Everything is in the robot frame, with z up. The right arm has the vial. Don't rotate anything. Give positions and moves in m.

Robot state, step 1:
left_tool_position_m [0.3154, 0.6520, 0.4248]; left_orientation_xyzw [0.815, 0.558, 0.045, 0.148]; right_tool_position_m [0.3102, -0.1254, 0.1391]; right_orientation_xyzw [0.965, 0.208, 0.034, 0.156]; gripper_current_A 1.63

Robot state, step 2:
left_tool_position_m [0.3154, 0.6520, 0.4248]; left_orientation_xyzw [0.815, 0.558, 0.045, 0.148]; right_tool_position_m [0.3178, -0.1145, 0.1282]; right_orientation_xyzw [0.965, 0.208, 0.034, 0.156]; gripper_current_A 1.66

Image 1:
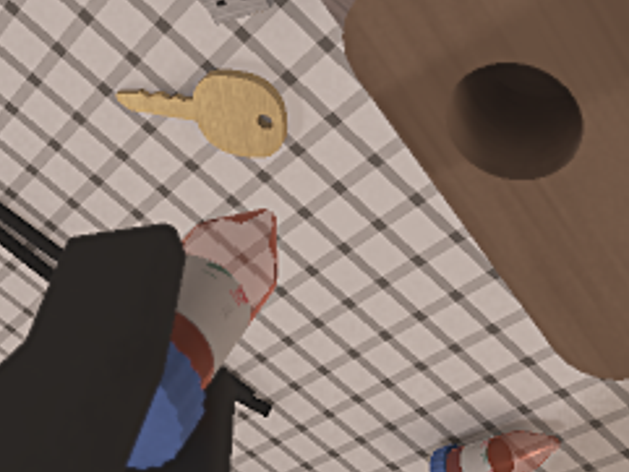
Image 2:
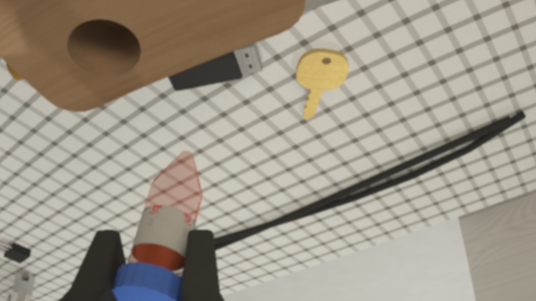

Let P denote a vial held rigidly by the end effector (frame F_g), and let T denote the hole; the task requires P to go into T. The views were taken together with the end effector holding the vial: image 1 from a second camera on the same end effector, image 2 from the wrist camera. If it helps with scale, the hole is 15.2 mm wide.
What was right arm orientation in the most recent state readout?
[0.965, 0.208, 0.034, 0.156]
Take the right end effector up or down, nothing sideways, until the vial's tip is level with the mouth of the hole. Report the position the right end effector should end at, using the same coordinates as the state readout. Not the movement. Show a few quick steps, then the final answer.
Now at [0.3178, -0.1145, 0.1282]
Move by [0.0000, 0.0000, -0.0014]
x: 0.3178 + 0.0000 = 0.3178
y: -0.1145 + 0.0000 = -0.1145
z: 0.1282 - 0.0014 = 0.1268
=> [0.3178, -0.1145, 0.1268]
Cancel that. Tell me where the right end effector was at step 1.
[0.3102, -0.1254, 0.1391]
